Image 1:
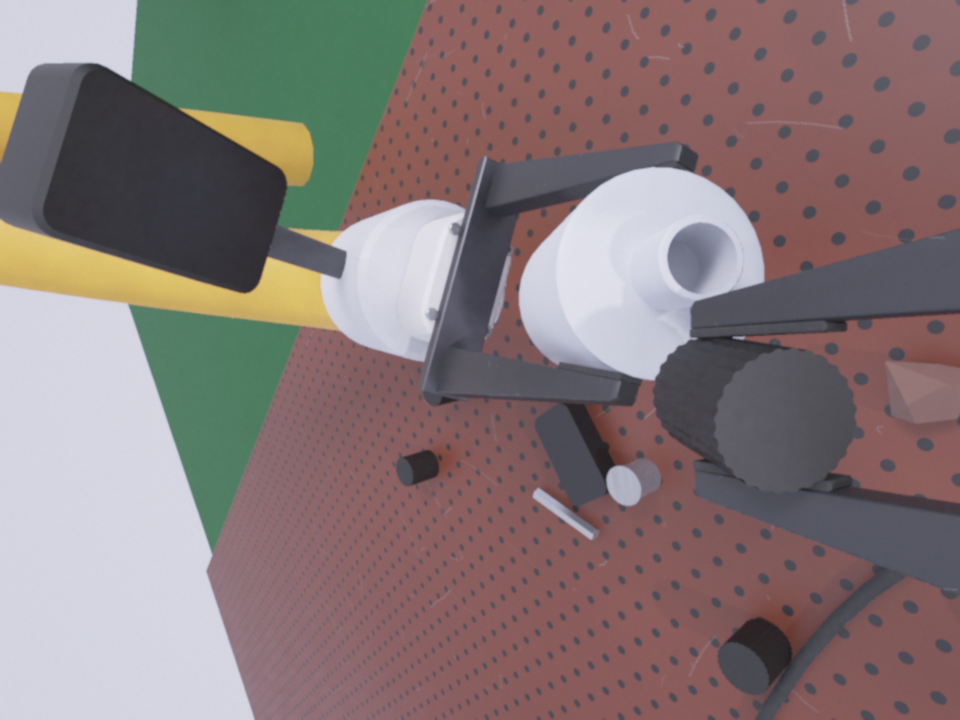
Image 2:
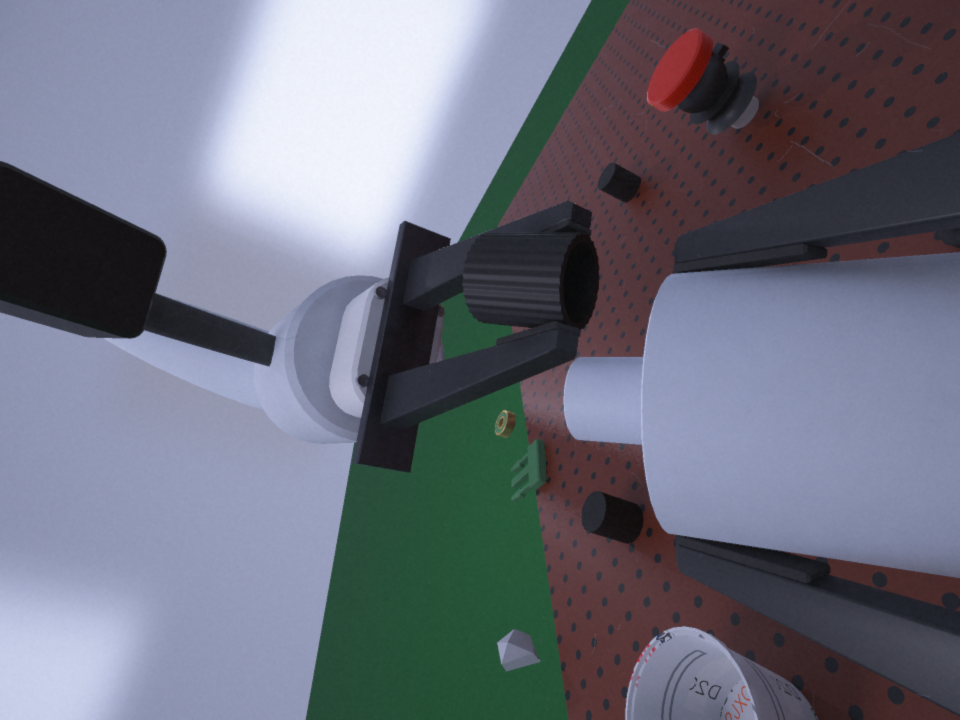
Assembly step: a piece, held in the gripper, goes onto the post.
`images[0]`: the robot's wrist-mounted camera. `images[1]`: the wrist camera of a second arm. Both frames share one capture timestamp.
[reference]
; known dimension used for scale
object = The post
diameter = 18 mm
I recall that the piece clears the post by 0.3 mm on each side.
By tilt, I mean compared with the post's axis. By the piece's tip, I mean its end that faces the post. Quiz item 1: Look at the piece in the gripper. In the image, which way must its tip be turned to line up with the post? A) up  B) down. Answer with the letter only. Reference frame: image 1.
B
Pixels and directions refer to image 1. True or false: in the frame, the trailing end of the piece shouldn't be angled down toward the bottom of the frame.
True
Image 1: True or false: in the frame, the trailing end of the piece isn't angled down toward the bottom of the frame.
False
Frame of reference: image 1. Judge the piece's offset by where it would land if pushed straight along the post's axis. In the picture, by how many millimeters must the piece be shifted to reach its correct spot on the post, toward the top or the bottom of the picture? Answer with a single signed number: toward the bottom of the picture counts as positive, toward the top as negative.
-27 mm
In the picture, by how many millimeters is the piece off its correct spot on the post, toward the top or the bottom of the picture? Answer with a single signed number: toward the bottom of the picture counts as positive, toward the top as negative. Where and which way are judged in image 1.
+27 mm
